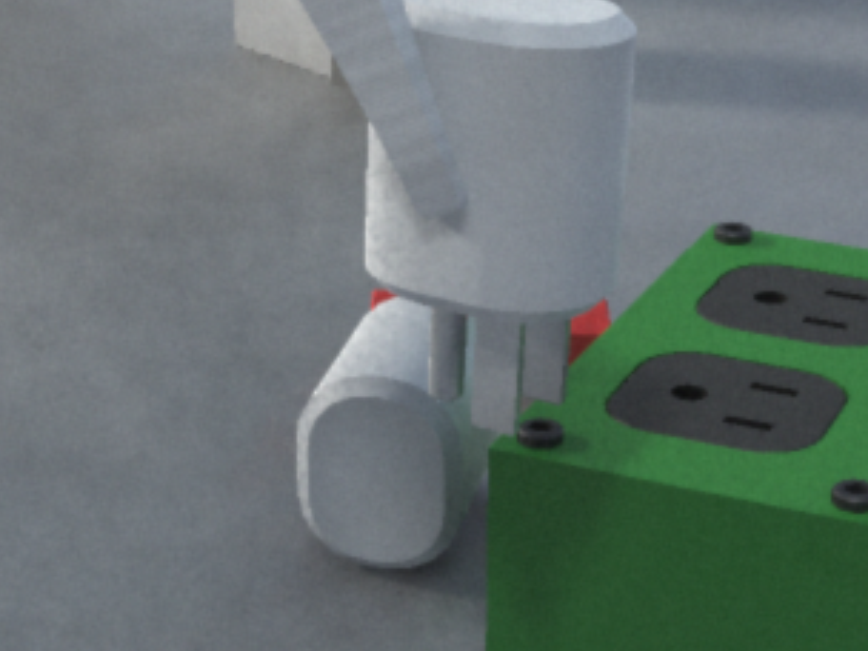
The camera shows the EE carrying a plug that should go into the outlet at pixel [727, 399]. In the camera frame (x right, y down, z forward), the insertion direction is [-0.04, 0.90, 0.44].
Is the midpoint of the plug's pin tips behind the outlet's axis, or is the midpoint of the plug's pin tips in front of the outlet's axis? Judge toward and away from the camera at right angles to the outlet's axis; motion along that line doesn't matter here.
In front

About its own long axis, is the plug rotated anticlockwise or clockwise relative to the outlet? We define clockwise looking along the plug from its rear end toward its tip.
Clockwise
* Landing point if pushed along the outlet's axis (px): (483, 484)
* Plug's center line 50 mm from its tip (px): (504, 25)

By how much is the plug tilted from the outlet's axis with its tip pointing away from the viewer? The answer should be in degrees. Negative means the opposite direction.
-3
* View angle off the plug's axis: 68 degrees
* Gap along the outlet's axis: 11.6 mm
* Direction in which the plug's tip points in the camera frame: [-0.07, 0.92, 0.39]
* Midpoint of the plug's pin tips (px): (484, 405)
